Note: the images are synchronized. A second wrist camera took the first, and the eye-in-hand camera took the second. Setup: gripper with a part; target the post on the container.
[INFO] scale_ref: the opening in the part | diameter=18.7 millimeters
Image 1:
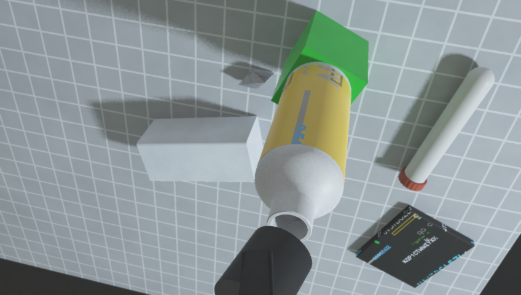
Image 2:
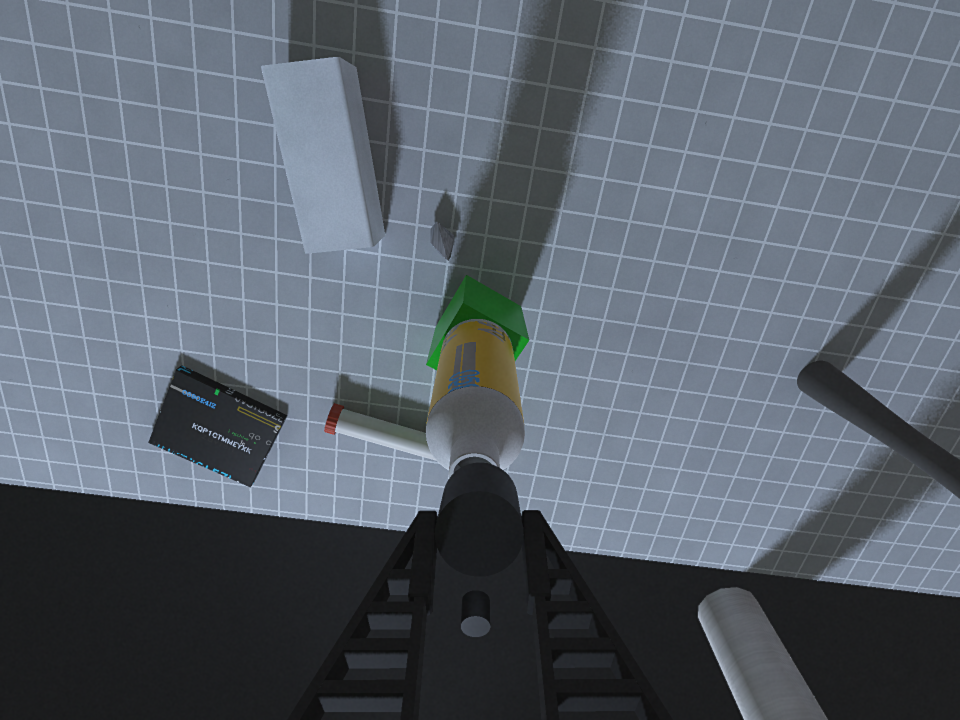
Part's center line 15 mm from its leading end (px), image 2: [479, 518]
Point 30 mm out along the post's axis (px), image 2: [472, 539]
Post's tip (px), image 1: [288, 228]
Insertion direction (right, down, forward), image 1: [0.20, -0.58, 0.79]
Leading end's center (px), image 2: [480, 498]
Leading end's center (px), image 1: [282, 250]
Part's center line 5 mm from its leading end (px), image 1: [275, 261]
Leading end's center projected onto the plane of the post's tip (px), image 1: [287, 224]
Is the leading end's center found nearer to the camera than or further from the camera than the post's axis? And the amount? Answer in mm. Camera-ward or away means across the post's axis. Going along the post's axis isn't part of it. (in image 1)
2 mm nearer
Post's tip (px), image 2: [474, 474]
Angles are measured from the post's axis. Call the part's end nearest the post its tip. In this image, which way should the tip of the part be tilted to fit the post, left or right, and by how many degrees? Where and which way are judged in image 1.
Left, 17 degrees
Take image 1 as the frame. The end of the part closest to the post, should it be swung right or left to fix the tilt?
It should be swung left.
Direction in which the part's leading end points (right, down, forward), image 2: [0.01, -0.10, 1.00]
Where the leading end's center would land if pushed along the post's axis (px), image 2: [480, 473]
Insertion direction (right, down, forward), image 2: [0.00, -0.40, 0.92]
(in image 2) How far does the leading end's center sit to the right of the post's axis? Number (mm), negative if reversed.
2
